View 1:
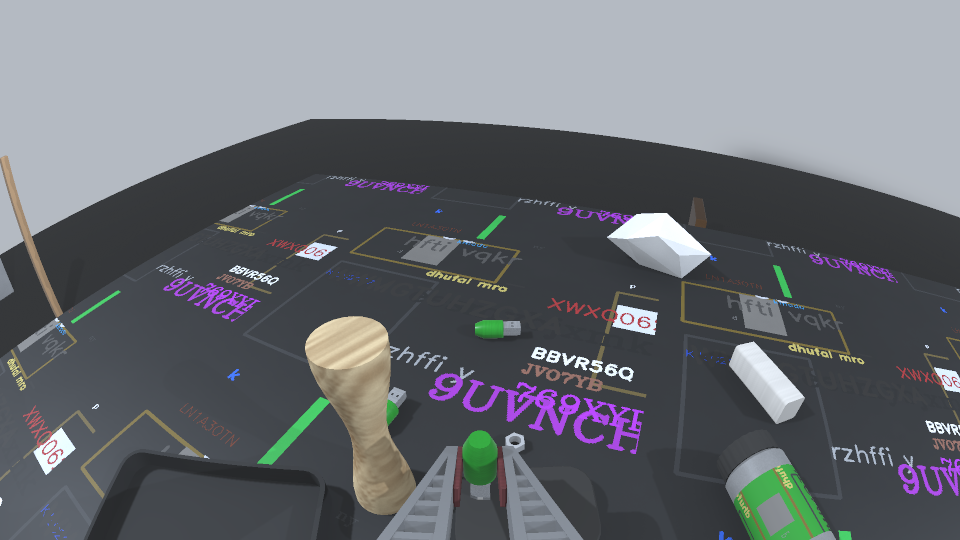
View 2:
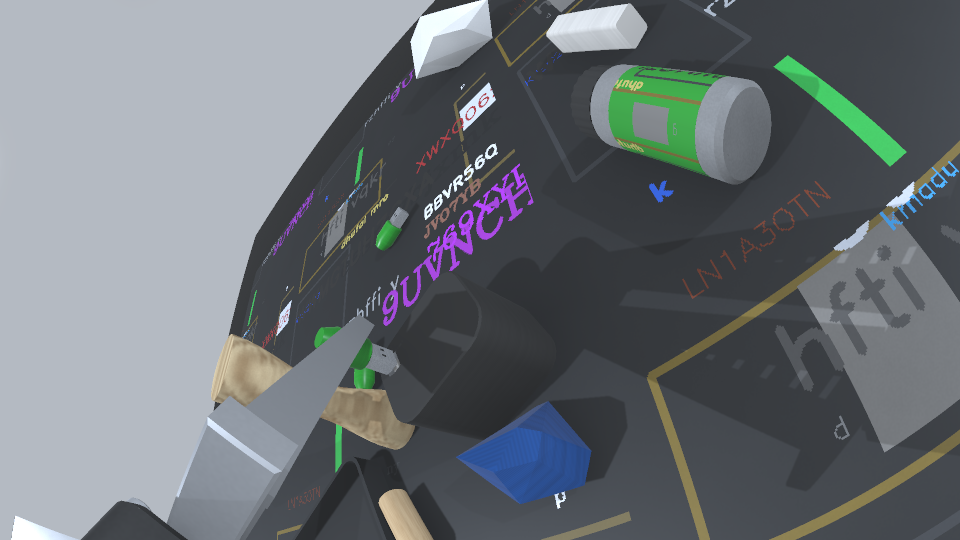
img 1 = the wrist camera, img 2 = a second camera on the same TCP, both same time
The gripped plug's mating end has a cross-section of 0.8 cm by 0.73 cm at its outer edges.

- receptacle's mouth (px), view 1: x=480, y=490
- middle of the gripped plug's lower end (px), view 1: x=480, y=489
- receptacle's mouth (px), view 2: x=392, y=364
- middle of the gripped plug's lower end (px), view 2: x=390, y=363
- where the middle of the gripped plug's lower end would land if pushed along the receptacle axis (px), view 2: x=392, y=364
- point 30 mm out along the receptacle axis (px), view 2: x=325, y=340
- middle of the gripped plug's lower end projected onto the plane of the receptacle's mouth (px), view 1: x=480, y=490
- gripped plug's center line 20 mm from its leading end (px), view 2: x=346, y=347
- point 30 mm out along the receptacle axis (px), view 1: x=479, y=444
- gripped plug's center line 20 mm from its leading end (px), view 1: x=479, y=459
